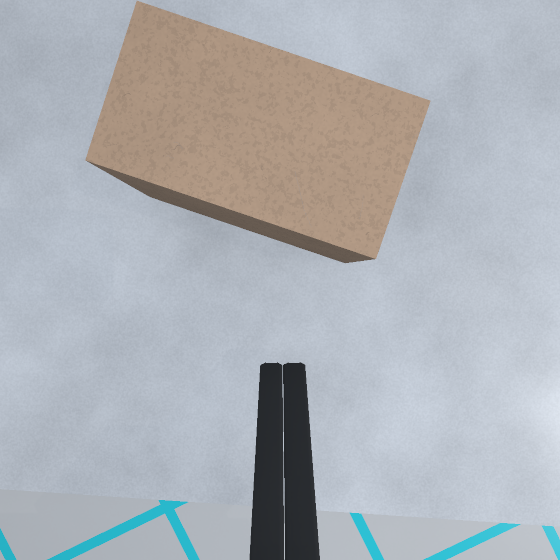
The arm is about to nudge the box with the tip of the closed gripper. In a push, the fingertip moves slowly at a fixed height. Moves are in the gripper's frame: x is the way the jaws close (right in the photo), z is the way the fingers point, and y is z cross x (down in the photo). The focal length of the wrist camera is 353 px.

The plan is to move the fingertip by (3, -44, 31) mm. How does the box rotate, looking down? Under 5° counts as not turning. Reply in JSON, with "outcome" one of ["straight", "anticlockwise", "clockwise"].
{"outcome": "anticlockwise"}
